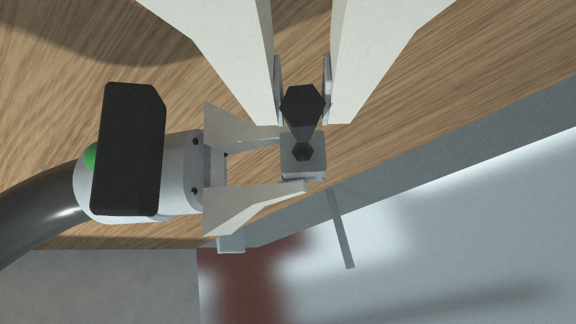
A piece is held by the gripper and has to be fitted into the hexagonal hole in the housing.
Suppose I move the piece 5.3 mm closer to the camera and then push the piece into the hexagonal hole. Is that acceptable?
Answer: No. Swing the piece's back end 14° farther from the camera, pivoting on its tip. Turn it 2° clockwise, as seen from its back end. Then make that move, and guide it straight in.
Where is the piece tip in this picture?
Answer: [302, 132]
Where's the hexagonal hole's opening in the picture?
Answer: [302, 151]
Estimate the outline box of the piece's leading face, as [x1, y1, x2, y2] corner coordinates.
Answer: [292, 122, 313, 142]
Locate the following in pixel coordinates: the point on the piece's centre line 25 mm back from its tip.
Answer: [302, 128]
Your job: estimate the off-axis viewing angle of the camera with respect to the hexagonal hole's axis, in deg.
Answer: 15
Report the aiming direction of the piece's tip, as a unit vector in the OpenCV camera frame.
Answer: [0.06, -0.04, 1.00]
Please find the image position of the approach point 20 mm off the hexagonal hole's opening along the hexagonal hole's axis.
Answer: [302, 141]
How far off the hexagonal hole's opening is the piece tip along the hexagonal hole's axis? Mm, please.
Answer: Unclear from nearly end-on: about 14 to 32 mm. A side view would help.
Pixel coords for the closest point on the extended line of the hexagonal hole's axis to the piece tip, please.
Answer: [302, 142]
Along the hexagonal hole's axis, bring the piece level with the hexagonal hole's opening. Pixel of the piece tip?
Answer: [303, 142]
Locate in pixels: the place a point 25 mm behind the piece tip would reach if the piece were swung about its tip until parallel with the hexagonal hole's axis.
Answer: [302, 114]
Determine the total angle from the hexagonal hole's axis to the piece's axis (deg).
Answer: 14
